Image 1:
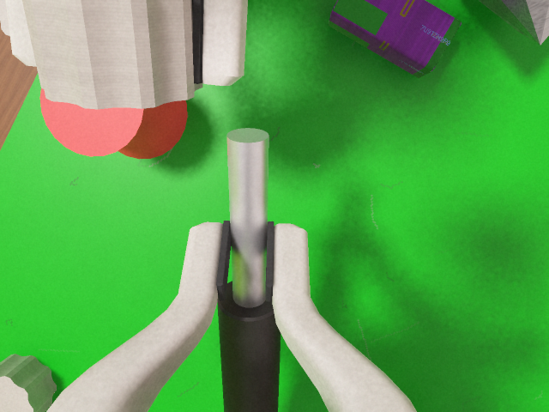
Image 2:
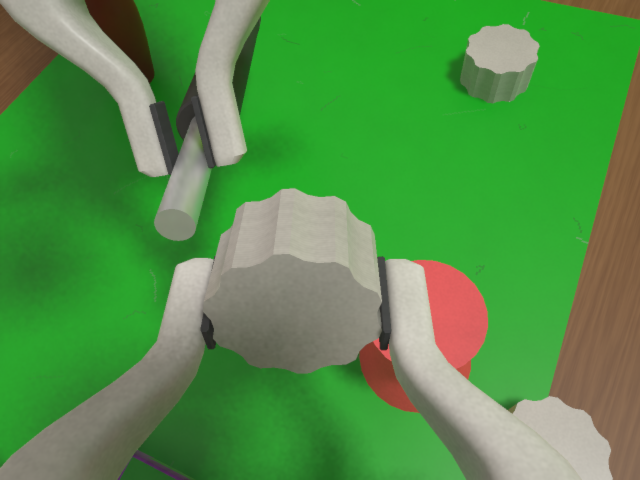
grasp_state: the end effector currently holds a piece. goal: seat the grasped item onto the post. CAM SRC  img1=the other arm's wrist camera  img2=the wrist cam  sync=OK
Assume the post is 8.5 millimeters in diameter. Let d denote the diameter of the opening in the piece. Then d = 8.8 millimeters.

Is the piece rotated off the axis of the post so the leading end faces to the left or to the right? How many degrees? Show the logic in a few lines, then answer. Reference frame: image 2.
Leading end at (298, 253)
10 mm back along its center line: (296, 289)
If it were straight, that would be at (298, 289)
The difference has a component of 2.0 px to the left
At about 5.41 px/mm, that's 2.0 / 5.41 = 0.4 mm
Its back end leans asin(0.4 / 10) = 2° that way, so its leading end points to the right
Answer: Right, 2 deg
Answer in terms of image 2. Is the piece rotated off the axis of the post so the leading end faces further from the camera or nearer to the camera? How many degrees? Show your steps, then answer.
Leading end at (298, 253)
10 mm back along its center line: (296, 289)
If it were straight, that would be at (298, 289)
The difference has a component of 0.3 px further from the camera
At about 3.87 px/mm, that's 0.3 / 3.87 = 0.1 mm
Its back end leans asin(0.1 / 10) = 1° that way, so its leading end points nearer to the camera
Answer: Nearer, 1 deg
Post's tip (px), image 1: (247, 135)
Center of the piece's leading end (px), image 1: (125, 86)
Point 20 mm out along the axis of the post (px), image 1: (246, 28)
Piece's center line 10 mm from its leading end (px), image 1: (119, 33)
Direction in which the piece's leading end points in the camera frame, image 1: [-0.06, 0.86, 0.50]
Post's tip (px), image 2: (175, 225)
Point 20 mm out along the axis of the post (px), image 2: (152, 296)
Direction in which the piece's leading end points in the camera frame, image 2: [0.01, -0.65, 0.76]
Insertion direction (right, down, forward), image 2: [-0.02, -0.65, 0.76]
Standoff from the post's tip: 7.9 mm
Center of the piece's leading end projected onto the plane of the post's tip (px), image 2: (299, 228)
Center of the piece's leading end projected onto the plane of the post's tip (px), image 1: (131, 123)
